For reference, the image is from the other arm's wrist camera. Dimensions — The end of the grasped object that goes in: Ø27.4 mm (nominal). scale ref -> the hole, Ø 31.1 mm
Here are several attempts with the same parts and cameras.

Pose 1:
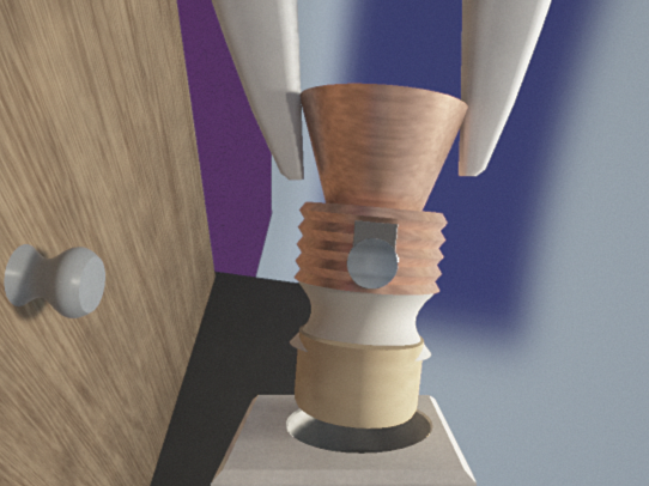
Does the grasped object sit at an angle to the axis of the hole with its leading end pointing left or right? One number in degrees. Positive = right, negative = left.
-5
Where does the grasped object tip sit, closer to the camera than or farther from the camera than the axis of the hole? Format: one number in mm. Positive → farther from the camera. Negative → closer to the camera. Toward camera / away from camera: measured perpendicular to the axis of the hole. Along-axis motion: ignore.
+2.7
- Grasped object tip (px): (354, 405)
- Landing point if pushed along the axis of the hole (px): (354, 417)
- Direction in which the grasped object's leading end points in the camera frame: [-0.09, 0.99, 0.14]

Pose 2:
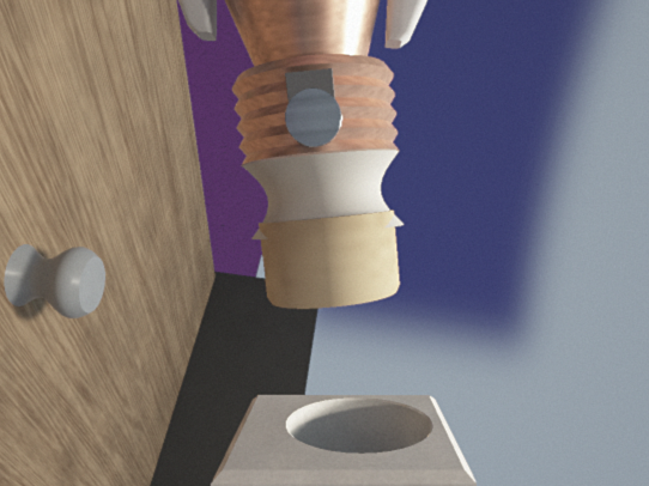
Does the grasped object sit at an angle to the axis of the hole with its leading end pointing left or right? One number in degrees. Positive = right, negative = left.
+5
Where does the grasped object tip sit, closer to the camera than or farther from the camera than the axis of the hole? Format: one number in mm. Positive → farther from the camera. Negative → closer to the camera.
-2.6
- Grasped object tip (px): (334, 295)
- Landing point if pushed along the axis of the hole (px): (334, 426)
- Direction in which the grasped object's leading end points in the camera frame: [0.09, 0.98, 0.16]

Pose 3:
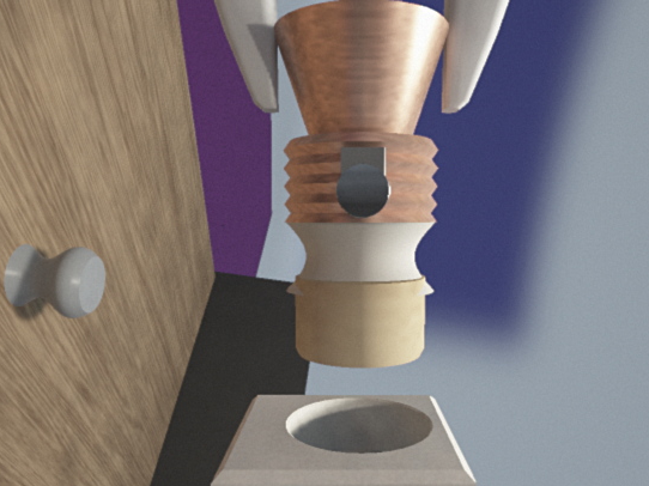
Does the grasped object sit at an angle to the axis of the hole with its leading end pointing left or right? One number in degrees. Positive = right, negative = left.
0
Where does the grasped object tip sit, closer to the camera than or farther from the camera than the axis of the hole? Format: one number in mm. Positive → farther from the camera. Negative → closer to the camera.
0.0
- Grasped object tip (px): (359, 351)
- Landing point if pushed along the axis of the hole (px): (359, 421)
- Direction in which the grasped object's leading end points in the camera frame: [0.00, 0.99, 0.13]

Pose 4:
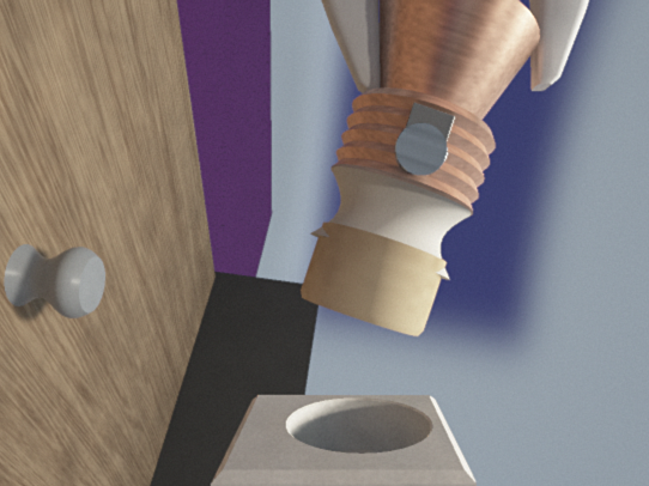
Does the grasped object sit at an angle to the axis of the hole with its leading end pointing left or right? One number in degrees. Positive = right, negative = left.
-18
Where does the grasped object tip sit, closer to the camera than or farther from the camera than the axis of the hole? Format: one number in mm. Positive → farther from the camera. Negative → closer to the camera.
-0.2
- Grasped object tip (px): (359, 315)
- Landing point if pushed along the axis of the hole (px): (359, 422)
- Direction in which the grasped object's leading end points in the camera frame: [-0.31, 0.95, 0.02]

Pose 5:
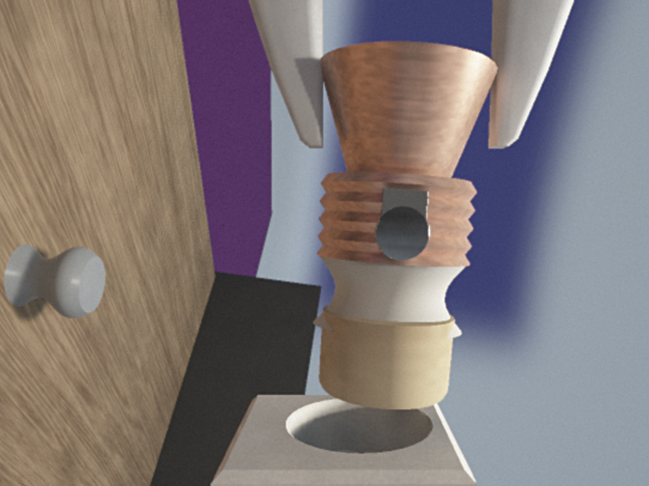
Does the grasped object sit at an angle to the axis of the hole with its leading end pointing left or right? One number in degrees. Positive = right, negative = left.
-4
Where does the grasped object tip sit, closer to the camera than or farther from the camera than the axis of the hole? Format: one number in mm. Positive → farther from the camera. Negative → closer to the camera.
-1.9
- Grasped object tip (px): (382, 387)
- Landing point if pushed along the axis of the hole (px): (381, 425)
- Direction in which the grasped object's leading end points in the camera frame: [-0.06, 0.99, 0.13]

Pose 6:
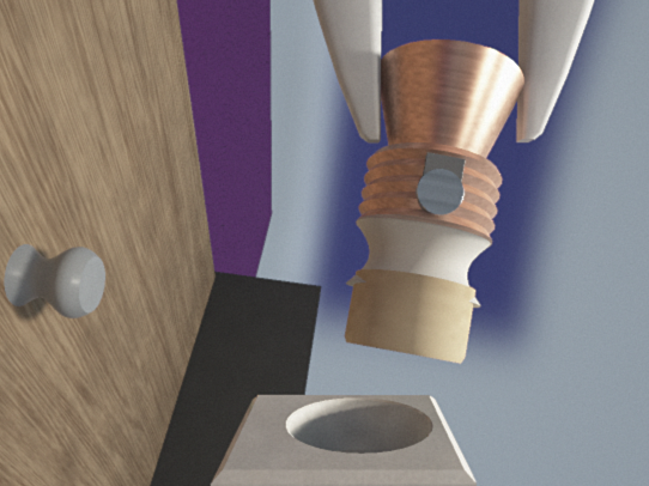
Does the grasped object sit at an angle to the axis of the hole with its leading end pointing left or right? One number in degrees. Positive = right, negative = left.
-9
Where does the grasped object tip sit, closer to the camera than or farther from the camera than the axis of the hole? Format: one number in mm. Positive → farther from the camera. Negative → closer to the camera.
+6.3
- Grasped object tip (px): (402, 352)
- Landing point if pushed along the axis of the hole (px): (401, 412)
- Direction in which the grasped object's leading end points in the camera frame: [-0.18, 0.98, -0.10]
